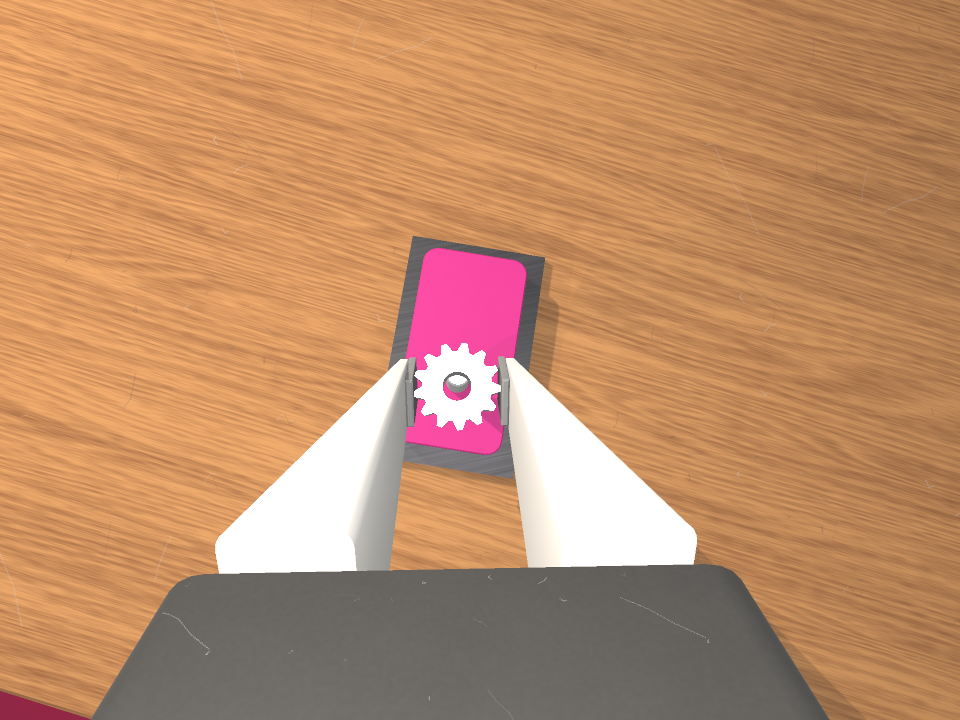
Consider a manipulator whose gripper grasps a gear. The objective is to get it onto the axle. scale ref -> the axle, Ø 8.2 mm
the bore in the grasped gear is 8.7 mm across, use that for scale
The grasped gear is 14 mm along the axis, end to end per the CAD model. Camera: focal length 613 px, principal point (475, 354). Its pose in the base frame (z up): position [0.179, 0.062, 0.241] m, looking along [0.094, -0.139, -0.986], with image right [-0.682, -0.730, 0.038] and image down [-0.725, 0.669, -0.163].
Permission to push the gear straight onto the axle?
Not yet. Tilt the gear's rear end 3 degrees up in the image, pivoting on its bottom. Move the gear 5.9 mm up in the image. Then guide it straight on.
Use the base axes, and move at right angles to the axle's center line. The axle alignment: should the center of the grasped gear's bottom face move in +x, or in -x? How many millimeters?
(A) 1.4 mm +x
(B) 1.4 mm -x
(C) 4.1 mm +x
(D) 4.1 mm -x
C
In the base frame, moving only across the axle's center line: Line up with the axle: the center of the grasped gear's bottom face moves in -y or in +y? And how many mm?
-y, 4.2 mm
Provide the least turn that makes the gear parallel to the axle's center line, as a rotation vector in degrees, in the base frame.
[2, 2, 0]
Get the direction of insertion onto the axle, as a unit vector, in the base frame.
[0.00, 0.00, -1.00]
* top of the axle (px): (458, 374)
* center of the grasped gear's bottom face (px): (457, 388)
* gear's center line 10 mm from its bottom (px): (457, 387)
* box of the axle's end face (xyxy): [447, 363, 468, 384]
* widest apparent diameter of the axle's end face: 21 px
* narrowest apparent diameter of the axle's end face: 21 px
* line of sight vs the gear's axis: 3 degrees
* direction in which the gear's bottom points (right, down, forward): [-0.03, 0.11, 0.99]
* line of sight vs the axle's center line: 8 degrees
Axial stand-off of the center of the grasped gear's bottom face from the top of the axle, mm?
Unclear from nearly end-on: probably 4 to 25 mm. A look from the side would settle it.
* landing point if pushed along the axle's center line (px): (456, 391)
